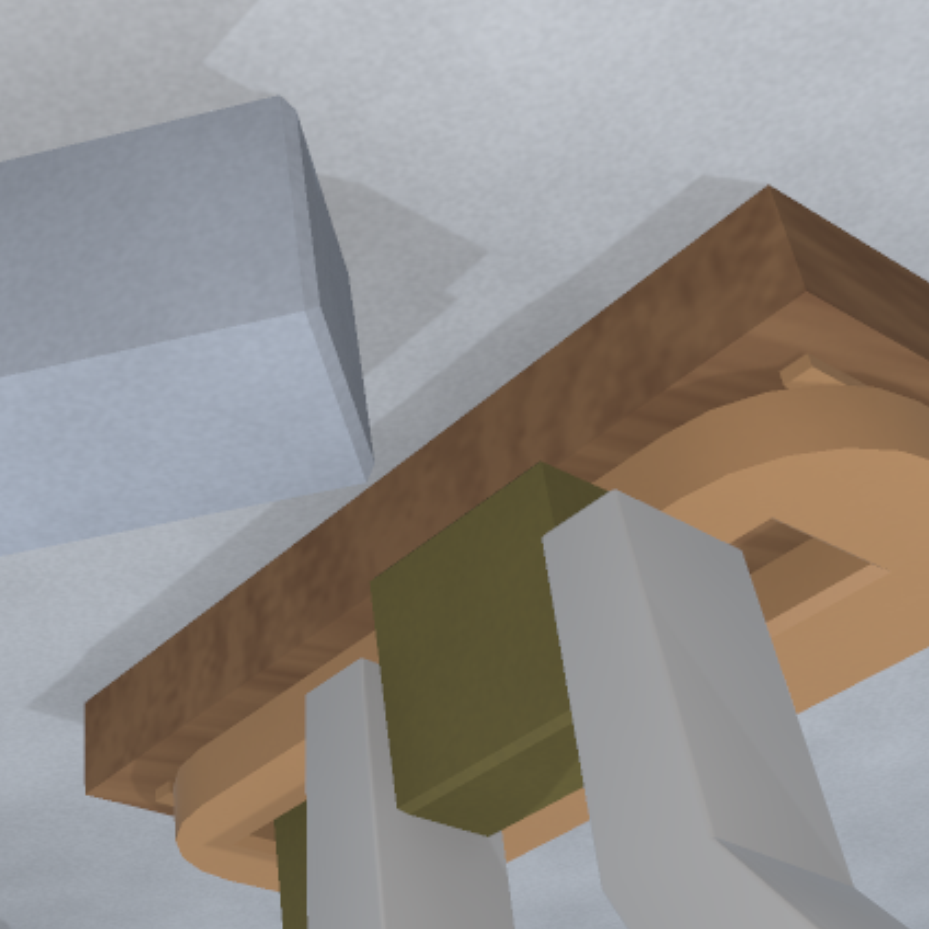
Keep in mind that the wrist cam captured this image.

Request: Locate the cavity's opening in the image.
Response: (711, 615)
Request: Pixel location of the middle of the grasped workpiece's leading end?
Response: (493, 535)
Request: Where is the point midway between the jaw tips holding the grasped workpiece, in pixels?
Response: (511, 627)
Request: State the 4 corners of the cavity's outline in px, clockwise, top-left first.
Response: (556, 655), (770, 527), (874, 573), (660, 692)
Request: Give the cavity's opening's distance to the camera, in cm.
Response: 16.8 cm
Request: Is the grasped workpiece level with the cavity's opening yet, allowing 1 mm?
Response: Yes
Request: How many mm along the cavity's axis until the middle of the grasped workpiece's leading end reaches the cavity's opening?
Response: 0.2 mm
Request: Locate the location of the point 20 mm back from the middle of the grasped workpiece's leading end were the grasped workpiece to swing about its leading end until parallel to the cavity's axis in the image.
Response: (533, 748)
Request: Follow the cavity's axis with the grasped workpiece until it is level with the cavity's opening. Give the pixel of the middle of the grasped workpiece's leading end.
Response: (493, 533)
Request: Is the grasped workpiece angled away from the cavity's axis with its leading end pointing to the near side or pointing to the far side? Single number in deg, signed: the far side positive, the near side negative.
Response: 0
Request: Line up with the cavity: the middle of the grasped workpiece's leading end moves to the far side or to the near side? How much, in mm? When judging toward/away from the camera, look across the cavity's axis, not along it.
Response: Far side, 22.0 mm
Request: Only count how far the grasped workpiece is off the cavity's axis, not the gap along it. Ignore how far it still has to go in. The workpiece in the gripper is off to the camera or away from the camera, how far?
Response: To the camera, 22.0 mm.
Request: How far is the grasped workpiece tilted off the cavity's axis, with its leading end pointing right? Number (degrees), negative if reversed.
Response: 0
